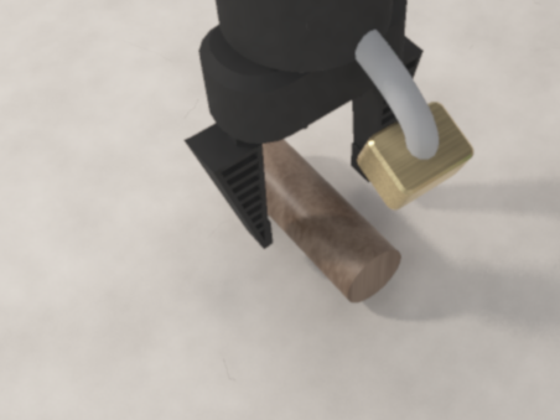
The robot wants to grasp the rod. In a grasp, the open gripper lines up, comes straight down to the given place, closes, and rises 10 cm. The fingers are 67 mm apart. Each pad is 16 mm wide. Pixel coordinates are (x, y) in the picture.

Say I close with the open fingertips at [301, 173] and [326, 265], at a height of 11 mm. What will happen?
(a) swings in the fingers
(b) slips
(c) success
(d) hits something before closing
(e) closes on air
d
